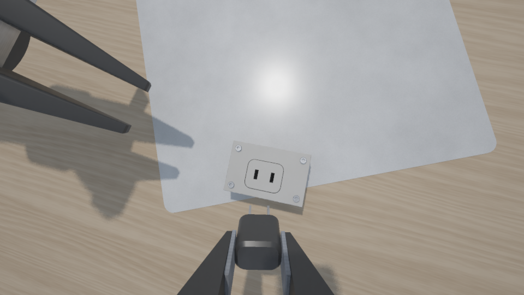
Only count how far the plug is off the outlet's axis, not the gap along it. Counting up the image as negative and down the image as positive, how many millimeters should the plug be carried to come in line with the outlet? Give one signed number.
-23 mm

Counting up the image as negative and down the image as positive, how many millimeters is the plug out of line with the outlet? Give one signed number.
+23 mm

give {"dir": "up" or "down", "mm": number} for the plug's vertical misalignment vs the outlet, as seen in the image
{"dir": "down", "mm": 23}

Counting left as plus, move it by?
-2 mm

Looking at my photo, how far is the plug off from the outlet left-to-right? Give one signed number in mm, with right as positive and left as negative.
-2 mm

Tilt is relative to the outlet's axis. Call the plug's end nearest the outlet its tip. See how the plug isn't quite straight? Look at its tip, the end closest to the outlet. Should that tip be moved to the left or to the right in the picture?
Right

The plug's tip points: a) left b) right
a

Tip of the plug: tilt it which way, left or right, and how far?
6° to the right

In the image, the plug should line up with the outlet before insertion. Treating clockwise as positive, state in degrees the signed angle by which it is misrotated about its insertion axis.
-8°

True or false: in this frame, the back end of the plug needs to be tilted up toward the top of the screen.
True
